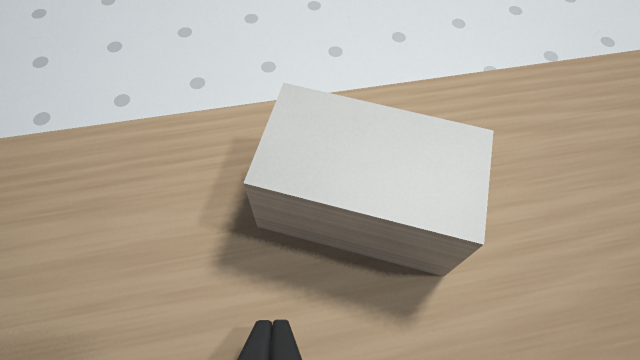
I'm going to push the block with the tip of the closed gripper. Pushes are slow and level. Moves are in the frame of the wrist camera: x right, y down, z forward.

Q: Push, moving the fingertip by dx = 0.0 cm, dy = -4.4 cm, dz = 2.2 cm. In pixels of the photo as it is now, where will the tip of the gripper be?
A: [280, 182]

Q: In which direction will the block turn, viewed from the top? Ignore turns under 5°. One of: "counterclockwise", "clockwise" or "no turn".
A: clockwise

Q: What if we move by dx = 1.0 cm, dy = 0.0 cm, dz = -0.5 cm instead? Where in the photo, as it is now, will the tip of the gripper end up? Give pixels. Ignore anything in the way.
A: [306, 336]

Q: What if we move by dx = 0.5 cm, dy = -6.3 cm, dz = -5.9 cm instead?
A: [257, 55]
